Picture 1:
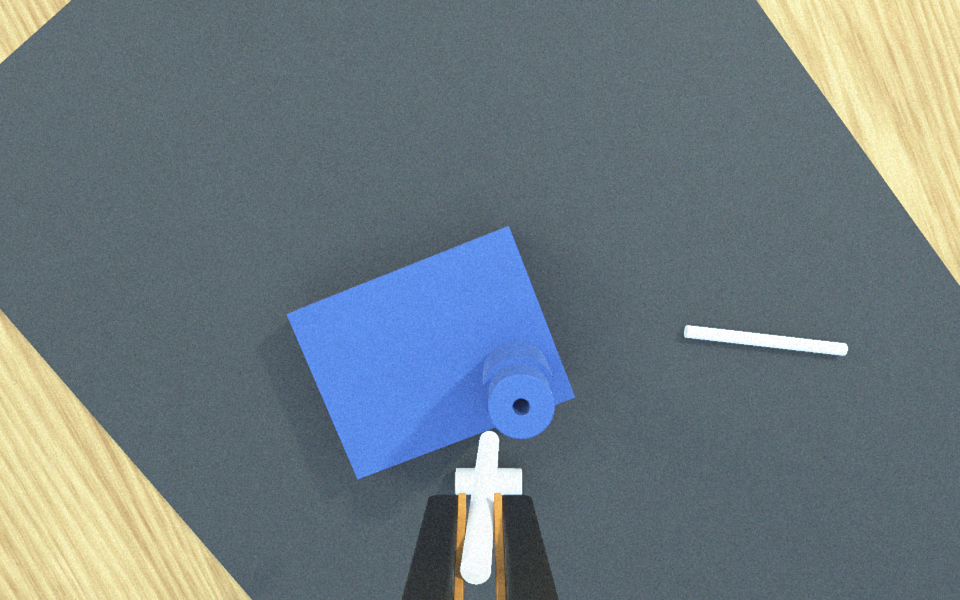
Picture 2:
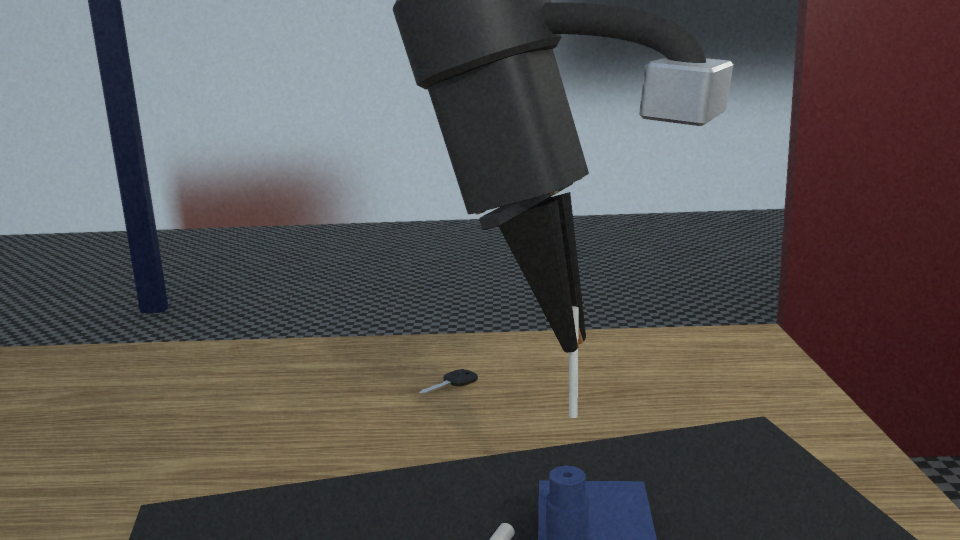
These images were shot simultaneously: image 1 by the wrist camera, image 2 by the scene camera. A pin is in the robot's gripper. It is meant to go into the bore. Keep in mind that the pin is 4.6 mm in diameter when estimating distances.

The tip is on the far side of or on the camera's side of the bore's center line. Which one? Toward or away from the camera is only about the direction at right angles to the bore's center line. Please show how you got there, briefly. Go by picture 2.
Picture 2: tip at (573, 416), bore at (567, 474)
Picture 1: tip at (489, 440), bore at (521, 407)
Let g be the gap along the axis, d the offset away from picture 2's camera, and s the offset to the right in picture 2
s ≈ 3.3 mm
In picture 2 it looks 29.6 mm out along the axis: 0.86 g + 0.51 d = 29.6
In picture 1 it looks -8.8 mm across the axis (right is positive): -0.98 d - 0.2 s = -8.8
Solving: g = 29.5 mm, d = 8.3 mm
Answer: Far side

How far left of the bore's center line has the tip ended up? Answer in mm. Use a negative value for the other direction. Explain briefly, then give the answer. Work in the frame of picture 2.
Tip at (573, 416), bore at (567, 474)
Gap along the axis ≈ 29.5 mm
Pushed straight in, it lands at (573, 466)
Its miss has a component of 6.3 px right
Scale that way ≈ 1.9 px/mm
Offset = 6.3 / 1.9 = 3.3 mm
Answer: -3.3

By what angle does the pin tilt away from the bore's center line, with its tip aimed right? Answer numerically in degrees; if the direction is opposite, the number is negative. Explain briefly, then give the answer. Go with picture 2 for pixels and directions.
Tip at (573, 416)
50 mm back along its center line: (573, 325)
If it were straight, that would be at (572, 326)
The difference has a component of 1.2 px right
At about 1.99 px/mm, that's 1.2 / 1.99 = 0.6 mm
Its back end leans asin(0.6 / 50) = 1° that way, so its tip points left
Answer: -1

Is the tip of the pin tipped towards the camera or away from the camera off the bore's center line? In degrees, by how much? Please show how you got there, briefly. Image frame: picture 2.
If it were straight, the pin would be seen about 63° from end-on
It's seen about 65° from end-on
Its back end leans 65 - 63 = 2° away from the camera, so its tip points towards the camera
Answer: 2° towards
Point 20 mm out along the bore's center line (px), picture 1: (524, 429)
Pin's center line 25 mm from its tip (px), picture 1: (485, 480)
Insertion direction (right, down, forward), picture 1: [0.02, -0.12, 0.99]
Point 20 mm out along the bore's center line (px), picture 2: (566, 440)
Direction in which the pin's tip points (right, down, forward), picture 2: [0.02, 0.97, 0.26]
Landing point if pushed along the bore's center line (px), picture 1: (489, 406)
